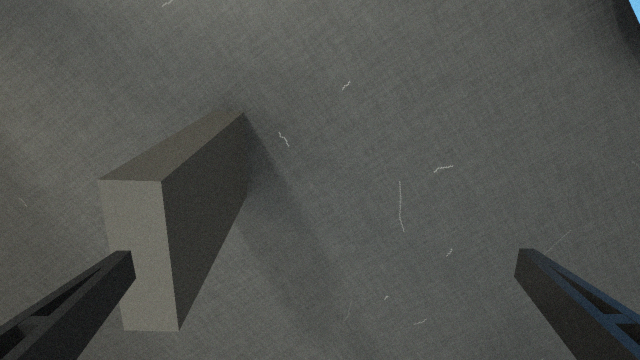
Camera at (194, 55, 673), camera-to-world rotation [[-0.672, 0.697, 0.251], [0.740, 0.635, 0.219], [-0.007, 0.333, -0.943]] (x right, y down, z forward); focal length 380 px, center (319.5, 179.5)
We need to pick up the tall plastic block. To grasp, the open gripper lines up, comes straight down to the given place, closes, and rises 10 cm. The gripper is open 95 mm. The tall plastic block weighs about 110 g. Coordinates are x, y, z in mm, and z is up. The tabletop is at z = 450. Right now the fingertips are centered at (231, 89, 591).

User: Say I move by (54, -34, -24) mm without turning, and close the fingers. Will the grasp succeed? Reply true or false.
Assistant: true

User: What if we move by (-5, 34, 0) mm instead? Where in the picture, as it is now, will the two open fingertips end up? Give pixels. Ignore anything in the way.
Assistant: (252, 326) and (613, 325)
